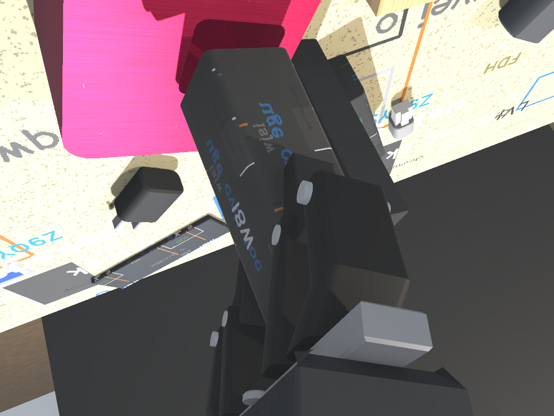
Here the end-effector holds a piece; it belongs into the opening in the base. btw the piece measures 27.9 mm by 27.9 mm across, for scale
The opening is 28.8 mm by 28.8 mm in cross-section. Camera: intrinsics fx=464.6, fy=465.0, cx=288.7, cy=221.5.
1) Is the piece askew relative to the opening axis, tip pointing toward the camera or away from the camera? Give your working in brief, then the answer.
Tip at (231, 78)
30 mm back along its center line: (268, 164)
If it were straight, that would be at (266, 158)
The difference has a component of 8.6 px away from the camera
At about 1.72 px/mm, that's 8.6 / 1.72 = 5.0 mm
Its rear end leans asin(5.0 / 30) = 10° that way, so its tip points toward the camera
So: toward
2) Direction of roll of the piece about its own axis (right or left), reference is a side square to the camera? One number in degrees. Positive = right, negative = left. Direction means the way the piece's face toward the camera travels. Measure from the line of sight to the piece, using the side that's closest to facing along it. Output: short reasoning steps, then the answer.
Across its tip, its midline runs from (190, 81) to (269, 75)
Square to the camera, that would run from (191, 95) to (272, 60)
So it's rolled about 34° right
So: 34
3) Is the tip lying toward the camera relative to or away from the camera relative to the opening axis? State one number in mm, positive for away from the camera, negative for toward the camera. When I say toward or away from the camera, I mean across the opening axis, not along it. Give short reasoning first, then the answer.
Tip at (231, 78), opening at (231, 60)
Gap along the axis ≈ 5.8 mm
Pushed straight in, it lands at (225, 64)
Its miss has a component of 0.8 px away from the camera
Scale that way ≈ 2.29 px/mm
Offset = 0.8 / 2.29 = 0.3 mm
So: 0.3
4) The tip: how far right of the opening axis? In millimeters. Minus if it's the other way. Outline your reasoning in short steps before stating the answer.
Tip at (231, 78), opening at (231, 60)
Gap along the axis ≈ 5.8 mm
Pushed straight in, it lands at (225, 64)
Its miss has a component of 6.1 px left
Scale that way ≈ 3.25 px/mm
Offset = 6.1 / 3.25 = 1.9 mm
So: -1.9
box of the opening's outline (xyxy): [176, 18, 288, 94]
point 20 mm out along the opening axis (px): (253, 111)
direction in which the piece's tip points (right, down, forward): [-0.38, -0.90, 0.20]
